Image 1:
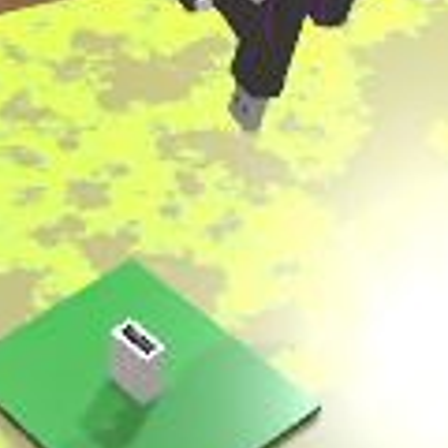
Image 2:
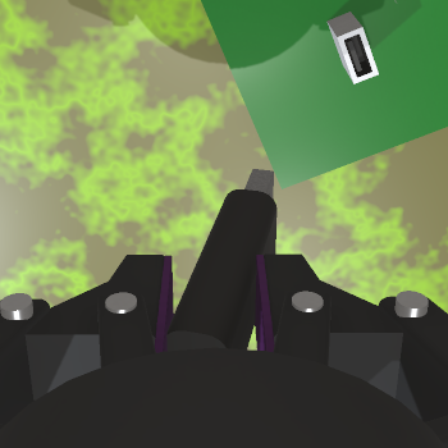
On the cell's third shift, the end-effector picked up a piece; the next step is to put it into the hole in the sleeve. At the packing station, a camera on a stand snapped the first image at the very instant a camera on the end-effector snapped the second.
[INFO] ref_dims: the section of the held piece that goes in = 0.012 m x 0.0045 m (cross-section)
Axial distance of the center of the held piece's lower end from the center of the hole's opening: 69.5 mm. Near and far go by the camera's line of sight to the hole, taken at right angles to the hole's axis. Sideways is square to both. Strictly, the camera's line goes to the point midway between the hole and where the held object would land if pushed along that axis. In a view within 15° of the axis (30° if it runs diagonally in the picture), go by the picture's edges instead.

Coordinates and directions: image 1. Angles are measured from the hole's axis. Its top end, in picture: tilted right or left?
right

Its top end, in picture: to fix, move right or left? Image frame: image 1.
left

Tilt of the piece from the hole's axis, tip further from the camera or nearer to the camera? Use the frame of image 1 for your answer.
nearer

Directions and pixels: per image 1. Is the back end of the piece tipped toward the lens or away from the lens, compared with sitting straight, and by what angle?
Away from the lens, 13°

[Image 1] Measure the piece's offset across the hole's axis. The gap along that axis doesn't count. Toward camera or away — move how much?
22.8 mm toward the camera.

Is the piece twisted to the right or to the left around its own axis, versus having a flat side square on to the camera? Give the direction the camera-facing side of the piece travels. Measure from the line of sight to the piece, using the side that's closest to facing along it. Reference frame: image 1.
right

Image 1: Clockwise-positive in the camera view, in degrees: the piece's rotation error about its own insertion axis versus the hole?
23°

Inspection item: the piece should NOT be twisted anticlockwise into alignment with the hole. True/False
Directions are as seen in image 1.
False

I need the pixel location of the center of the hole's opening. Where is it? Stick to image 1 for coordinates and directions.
[138, 339]

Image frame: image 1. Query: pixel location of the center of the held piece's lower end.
[242, 121]

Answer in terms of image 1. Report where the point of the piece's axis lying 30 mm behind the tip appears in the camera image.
[271, 27]

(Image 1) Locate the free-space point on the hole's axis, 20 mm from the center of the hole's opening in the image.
[141, 292]

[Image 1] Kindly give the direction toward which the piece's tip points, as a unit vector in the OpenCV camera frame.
[-0.16, 0.86, 0.49]

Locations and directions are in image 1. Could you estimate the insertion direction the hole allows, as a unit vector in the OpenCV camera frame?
[0.06, 0.76, 0.65]

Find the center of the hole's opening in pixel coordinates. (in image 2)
[358, 56]

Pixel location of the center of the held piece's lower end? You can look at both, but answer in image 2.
[262, 193]

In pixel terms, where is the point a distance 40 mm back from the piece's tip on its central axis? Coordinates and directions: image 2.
[215, 323]

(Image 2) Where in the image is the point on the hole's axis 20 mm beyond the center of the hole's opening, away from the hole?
[371, 76]

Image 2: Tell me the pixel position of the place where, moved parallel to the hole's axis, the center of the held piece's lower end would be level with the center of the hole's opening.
[248, 90]

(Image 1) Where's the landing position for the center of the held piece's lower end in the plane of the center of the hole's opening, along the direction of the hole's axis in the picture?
[223, 293]

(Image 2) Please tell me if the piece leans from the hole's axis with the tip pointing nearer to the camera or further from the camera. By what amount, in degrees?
nearer, 1 degree
